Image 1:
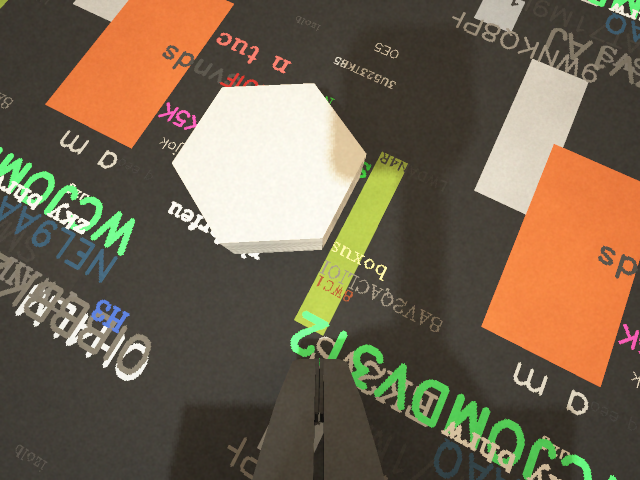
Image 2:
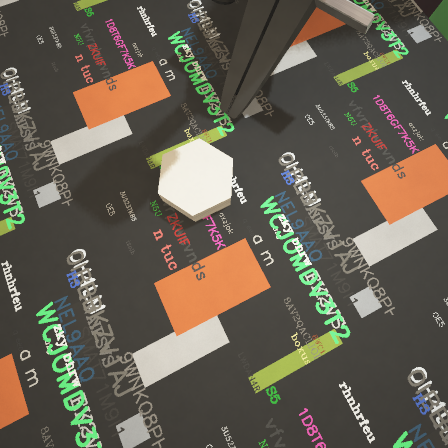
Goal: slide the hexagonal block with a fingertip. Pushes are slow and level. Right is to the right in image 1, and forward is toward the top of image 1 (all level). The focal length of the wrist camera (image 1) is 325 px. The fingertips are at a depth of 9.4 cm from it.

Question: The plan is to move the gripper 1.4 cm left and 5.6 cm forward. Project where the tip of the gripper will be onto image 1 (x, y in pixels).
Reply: (275, 182)

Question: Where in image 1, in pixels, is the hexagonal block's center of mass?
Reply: (273, 170)

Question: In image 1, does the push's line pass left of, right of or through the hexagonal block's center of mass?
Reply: Through it

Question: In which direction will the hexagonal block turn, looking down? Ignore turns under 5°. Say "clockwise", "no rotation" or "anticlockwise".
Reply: no rotation

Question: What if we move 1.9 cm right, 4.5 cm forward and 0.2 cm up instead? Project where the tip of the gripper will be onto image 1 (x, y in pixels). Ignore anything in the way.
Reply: (378, 213)

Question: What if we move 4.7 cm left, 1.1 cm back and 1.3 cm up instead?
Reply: (127, 419)
